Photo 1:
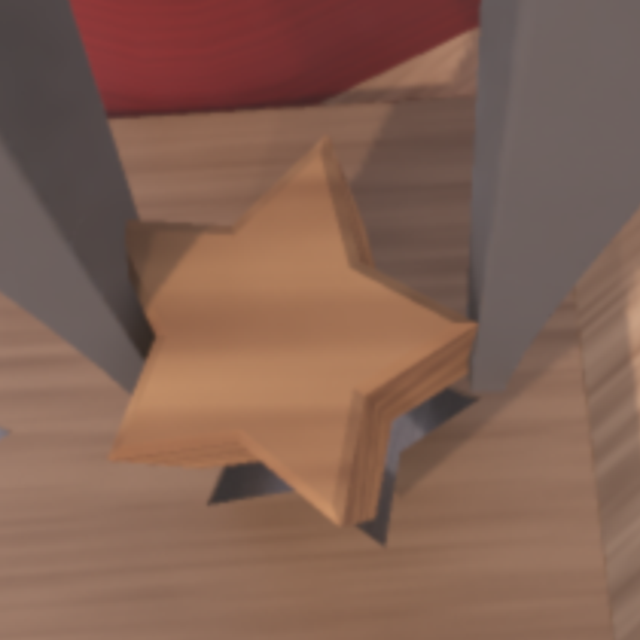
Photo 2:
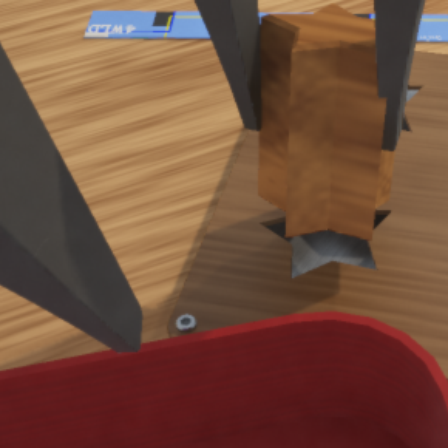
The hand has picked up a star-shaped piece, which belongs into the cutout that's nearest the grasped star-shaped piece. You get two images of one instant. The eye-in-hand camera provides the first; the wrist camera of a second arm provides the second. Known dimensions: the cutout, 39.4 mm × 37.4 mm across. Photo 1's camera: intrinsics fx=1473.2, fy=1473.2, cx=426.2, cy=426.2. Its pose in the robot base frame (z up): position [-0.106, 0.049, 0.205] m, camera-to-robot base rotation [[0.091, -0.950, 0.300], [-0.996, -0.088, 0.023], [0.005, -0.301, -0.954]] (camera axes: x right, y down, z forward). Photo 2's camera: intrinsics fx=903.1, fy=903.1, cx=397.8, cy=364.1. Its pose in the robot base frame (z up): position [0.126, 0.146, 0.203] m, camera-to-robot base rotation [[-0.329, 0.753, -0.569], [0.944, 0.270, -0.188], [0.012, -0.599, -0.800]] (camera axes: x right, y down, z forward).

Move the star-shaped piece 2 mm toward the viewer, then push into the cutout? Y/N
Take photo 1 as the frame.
No. Swing the star-shaped piece's rear end 5° to the right and 14° away from the viewer, pivoting on its lower end. Roll it 2° anticlockwise, as seen from its rear end. Then make that move, and push it straight in.
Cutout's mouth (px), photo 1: [328, 409]
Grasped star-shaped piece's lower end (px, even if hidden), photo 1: [323, 374]
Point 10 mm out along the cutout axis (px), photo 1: [323, 385]
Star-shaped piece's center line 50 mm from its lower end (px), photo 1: [271, 332]
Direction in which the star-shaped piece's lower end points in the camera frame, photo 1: [0.03, 0.04, 1.00]
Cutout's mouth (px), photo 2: [328, 232]
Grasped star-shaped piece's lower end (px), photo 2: [325, 212]
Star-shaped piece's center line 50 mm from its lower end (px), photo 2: [336, 33]
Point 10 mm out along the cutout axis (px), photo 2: [326, 206]
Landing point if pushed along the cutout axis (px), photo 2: [327, 236]
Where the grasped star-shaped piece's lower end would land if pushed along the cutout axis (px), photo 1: [327, 398]
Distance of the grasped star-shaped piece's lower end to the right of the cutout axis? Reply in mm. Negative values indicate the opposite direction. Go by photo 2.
0
